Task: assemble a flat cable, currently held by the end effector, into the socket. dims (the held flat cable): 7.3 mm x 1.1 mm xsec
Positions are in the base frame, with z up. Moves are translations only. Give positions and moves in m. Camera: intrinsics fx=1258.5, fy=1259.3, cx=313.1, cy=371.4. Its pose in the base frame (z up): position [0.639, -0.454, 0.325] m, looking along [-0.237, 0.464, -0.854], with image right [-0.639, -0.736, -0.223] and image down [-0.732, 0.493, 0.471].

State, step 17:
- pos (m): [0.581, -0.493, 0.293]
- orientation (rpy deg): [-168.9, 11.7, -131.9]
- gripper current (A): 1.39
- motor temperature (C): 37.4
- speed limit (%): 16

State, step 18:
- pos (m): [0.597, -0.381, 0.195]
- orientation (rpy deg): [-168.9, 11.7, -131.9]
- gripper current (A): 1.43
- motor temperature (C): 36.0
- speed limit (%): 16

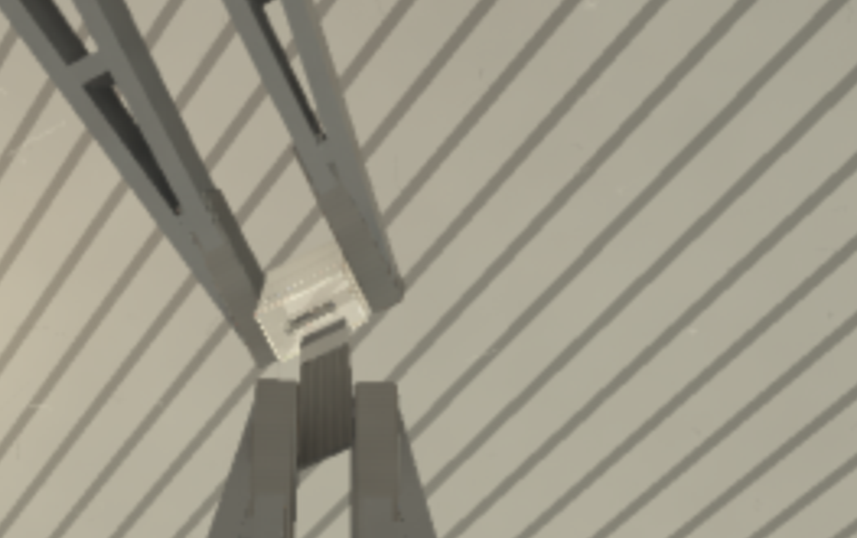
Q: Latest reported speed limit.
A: 16%
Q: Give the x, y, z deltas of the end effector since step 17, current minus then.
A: [0.016, 0.112, -0.098]
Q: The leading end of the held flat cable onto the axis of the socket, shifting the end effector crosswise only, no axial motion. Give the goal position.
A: [0.600, -0.381, 0.195]
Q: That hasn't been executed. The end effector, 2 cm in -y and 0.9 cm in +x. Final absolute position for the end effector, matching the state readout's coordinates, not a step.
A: [0.606, -0.401, 0.195]
